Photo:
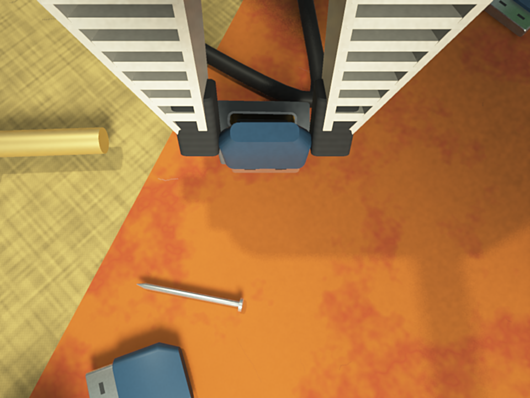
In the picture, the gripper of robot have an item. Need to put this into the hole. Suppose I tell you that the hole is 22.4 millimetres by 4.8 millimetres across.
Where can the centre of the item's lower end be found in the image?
[265, 166]
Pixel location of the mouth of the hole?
[262, 120]
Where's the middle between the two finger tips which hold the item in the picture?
[264, 145]
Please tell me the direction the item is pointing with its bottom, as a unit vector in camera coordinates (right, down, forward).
[0.01, 0.20, 0.98]
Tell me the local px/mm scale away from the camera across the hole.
2.6
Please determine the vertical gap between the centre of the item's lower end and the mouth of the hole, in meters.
0.0024
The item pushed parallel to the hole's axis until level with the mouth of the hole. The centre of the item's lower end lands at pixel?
[265, 169]
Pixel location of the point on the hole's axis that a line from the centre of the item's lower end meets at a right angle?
[262, 116]
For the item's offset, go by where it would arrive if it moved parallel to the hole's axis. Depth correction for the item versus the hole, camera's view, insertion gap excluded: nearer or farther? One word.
farther
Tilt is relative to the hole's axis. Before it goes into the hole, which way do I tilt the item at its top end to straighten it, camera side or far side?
Far side
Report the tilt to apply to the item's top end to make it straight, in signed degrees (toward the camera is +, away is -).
-6°
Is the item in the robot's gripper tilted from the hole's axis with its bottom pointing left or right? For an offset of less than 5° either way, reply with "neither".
neither
